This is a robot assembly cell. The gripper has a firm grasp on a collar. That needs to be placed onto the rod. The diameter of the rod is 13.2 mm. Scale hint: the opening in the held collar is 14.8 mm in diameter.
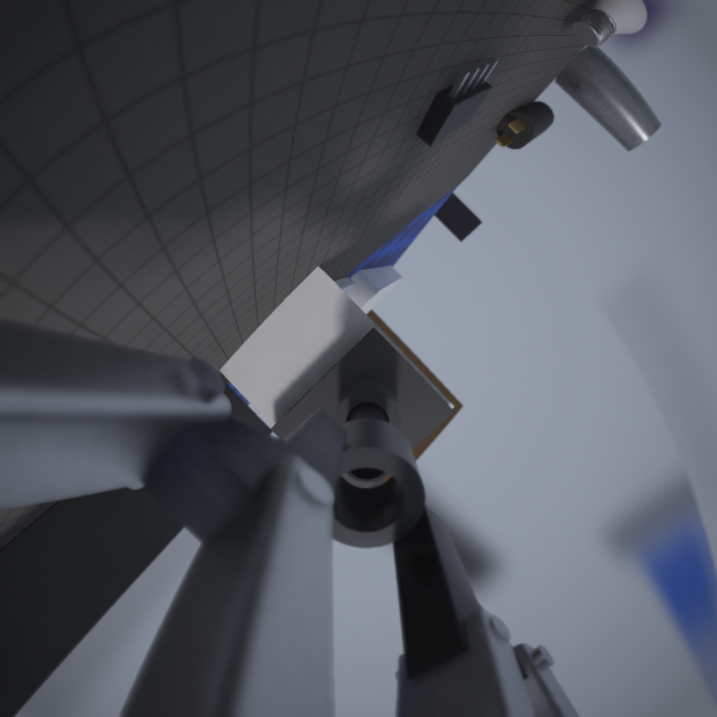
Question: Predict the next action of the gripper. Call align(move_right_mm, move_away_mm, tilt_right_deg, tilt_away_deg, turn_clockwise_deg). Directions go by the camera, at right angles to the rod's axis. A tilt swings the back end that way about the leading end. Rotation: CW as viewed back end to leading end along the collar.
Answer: align(0.1, -0.1, 0, 0, 0)
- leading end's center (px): (366, 461)
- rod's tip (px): (367, 461)
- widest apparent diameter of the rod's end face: 41 px
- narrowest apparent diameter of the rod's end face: 37 px
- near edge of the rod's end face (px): (367, 442)
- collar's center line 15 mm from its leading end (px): (366, 489)
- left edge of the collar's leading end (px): (320, 460)
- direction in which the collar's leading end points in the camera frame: [0.03, -0.10, 0.99]

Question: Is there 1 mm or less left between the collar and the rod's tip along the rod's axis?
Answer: yes
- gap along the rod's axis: 0 mm
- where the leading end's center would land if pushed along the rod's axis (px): (366, 461)
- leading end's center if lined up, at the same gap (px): (367, 461)
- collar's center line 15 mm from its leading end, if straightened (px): (366, 489)
